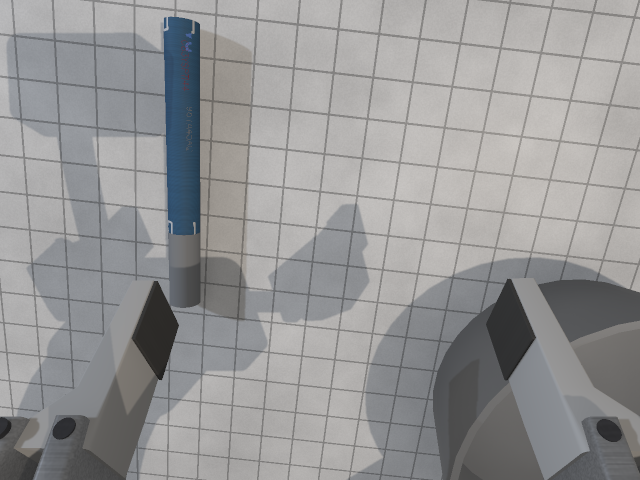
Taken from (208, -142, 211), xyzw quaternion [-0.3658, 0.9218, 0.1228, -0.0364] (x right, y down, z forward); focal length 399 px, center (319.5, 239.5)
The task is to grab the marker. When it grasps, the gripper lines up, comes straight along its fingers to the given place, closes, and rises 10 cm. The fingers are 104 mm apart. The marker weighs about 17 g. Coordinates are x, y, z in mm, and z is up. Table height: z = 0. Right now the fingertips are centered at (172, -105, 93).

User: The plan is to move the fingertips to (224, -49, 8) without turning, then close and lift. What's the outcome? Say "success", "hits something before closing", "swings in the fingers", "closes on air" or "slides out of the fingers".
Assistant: success

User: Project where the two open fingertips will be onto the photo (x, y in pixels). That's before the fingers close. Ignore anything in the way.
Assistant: (90, 246) and (284, 245)

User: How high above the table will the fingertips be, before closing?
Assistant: 8 mm
